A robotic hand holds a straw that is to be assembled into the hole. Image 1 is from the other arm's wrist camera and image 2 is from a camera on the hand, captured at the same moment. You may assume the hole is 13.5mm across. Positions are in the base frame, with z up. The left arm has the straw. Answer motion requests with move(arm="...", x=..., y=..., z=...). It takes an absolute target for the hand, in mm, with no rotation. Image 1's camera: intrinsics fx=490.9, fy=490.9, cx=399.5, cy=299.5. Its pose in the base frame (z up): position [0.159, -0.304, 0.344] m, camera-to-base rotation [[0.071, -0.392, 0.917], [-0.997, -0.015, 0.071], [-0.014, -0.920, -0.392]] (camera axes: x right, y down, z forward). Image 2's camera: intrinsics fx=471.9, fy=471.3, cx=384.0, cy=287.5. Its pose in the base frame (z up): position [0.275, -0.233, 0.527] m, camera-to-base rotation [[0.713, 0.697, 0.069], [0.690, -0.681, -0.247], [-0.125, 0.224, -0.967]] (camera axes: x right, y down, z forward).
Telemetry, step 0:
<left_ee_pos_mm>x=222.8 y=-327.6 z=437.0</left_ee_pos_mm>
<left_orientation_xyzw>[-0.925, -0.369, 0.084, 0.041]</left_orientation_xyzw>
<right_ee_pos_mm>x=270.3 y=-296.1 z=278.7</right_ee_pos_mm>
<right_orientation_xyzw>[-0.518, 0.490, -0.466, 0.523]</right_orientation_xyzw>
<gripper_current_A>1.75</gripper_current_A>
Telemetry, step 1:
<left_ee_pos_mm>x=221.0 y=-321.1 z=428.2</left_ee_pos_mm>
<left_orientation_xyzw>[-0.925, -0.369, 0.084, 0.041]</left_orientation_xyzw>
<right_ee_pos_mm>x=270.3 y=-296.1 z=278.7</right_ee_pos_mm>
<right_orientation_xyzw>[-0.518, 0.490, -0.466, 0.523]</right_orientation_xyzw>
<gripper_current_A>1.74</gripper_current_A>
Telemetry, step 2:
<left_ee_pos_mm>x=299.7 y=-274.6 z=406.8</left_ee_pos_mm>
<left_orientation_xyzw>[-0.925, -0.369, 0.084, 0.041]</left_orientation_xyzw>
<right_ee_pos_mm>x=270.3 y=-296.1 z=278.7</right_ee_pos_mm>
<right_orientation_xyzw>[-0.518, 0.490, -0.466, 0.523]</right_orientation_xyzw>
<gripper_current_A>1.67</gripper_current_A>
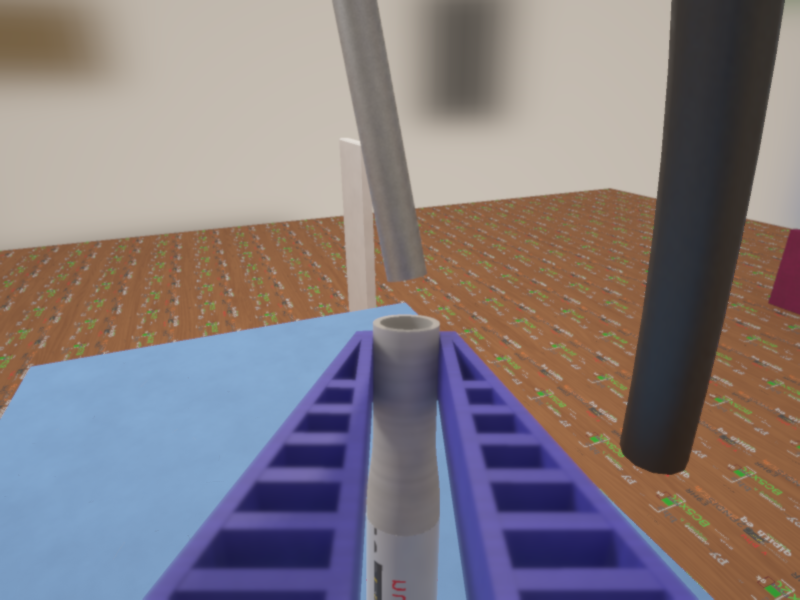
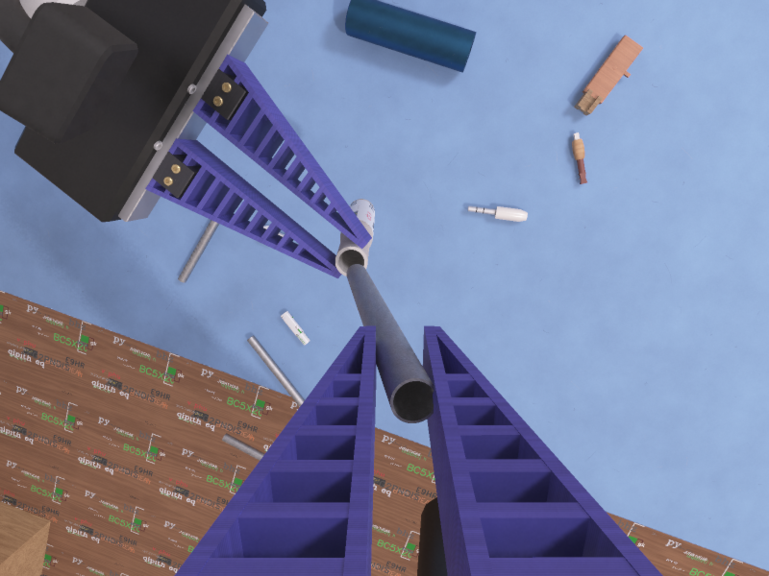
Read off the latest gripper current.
1.67 A

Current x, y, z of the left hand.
x=299.7 y=-274.6 z=406.8

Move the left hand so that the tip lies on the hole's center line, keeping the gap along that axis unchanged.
move(arm="left", x=295.5, y=-274.8, z=407.6)
